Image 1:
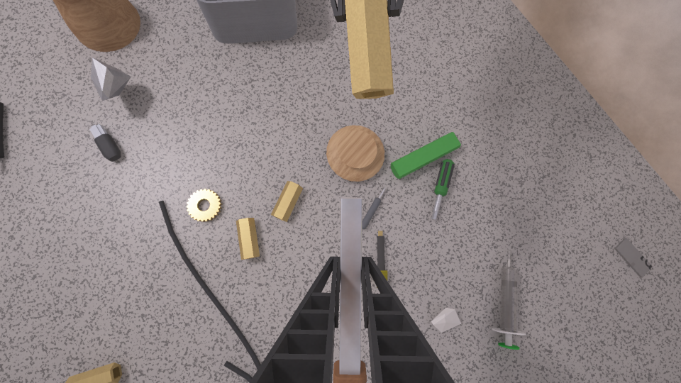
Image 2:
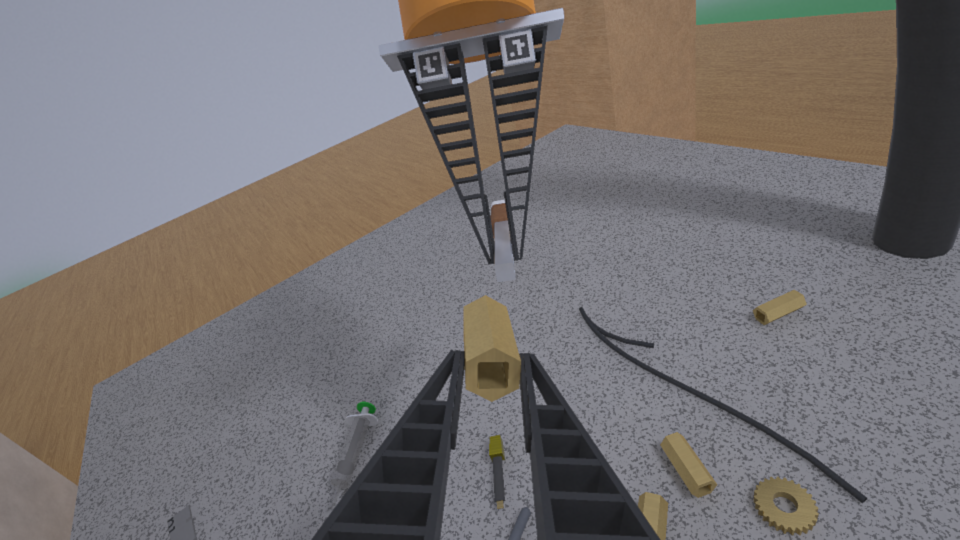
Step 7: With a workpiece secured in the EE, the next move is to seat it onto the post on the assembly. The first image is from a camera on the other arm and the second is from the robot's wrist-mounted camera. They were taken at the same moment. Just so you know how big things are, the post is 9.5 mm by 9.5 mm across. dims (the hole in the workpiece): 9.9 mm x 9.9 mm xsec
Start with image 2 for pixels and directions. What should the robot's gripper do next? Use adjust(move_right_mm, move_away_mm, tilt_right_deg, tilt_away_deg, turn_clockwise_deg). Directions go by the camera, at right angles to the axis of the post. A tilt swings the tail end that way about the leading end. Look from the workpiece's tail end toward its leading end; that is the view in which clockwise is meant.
adjust(9.3, -1.2, -5, 2, -11)
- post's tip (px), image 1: [351, 198]
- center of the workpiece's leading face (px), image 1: [373, 94]
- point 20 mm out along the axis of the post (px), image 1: [351, 153]
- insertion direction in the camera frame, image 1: [-0.01, 1.00, 0.04]
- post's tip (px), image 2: [505, 272]
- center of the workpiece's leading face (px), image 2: [484, 317]
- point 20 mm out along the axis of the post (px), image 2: [506, 288]
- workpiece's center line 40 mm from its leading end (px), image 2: [492, 370]
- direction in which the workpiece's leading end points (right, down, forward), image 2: [-0.05, -0.33, 0.94]
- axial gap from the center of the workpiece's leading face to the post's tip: 46.2 mm
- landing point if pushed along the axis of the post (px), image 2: [486, 274]
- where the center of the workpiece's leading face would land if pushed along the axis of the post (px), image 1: [372, 198]
